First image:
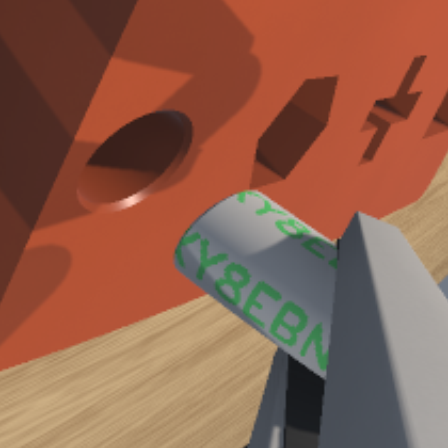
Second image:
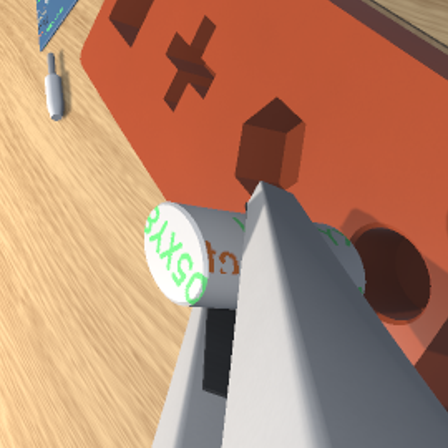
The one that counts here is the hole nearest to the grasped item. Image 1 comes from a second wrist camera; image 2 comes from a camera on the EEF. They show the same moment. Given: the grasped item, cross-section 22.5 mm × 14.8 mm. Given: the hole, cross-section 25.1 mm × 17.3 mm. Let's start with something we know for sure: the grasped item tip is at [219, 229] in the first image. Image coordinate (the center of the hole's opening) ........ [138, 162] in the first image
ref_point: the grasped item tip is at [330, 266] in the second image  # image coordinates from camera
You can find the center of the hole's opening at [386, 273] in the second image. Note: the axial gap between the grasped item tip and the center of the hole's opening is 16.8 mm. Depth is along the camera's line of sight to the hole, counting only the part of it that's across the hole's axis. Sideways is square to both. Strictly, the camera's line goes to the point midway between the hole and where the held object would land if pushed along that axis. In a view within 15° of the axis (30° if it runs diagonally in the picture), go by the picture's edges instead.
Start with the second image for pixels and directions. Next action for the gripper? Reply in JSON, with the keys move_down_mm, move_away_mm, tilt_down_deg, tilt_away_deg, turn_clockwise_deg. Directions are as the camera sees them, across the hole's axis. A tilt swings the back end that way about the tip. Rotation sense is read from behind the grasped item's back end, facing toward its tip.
{"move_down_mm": 0.9, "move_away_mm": 0.4, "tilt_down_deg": 0, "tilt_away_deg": 0, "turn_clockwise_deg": 0}
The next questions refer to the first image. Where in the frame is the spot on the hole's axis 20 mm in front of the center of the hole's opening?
[237, 237]
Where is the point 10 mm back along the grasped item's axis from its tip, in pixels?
[272, 268]
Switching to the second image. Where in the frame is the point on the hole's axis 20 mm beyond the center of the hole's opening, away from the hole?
[317, 270]
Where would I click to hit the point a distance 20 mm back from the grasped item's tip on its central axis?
[250, 260]
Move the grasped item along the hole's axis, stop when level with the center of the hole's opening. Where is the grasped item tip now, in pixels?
[387, 269]
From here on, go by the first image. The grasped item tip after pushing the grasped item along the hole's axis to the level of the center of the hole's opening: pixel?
[136, 166]
